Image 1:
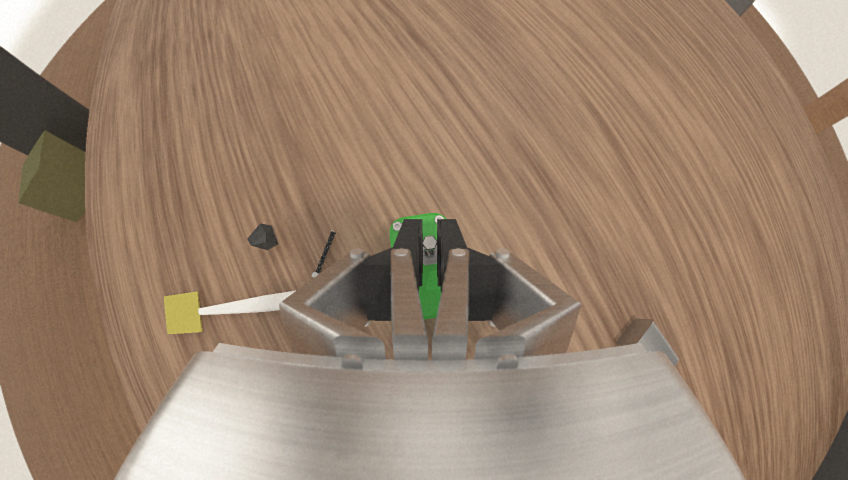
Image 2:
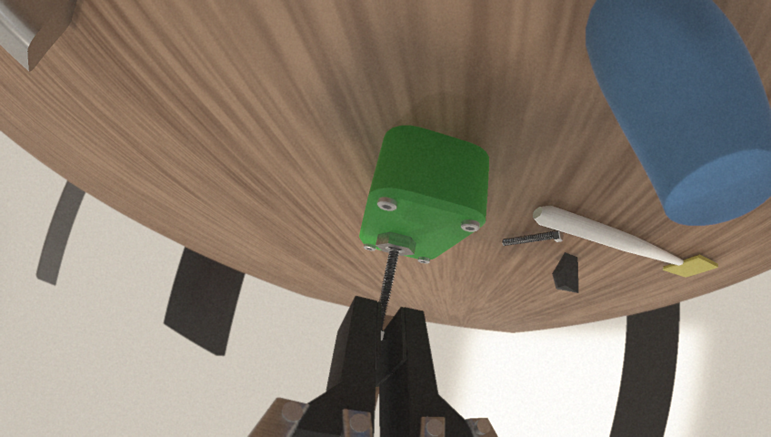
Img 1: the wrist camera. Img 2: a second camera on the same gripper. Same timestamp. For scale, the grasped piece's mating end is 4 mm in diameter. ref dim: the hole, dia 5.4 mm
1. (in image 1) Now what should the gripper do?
It's lined up and straight, so slide it straight in.
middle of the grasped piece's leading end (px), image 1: (429, 252)
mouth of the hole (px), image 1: (429, 252)
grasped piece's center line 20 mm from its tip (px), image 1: (429, 246)
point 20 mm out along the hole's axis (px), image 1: (429, 246)
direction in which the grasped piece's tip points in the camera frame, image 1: [0.00, 0.18, 0.98]
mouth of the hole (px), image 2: (395, 249)
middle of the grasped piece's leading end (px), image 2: (394, 250)
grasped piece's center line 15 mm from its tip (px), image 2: (386, 290)
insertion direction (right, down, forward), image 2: [0.20, -0.91, 0.36]
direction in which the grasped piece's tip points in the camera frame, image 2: [0.20, -0.91, 0.36]
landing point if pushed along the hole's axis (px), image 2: (394, 249)
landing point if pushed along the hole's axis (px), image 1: (429, 252)
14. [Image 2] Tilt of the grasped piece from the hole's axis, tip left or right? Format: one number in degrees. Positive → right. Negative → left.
0
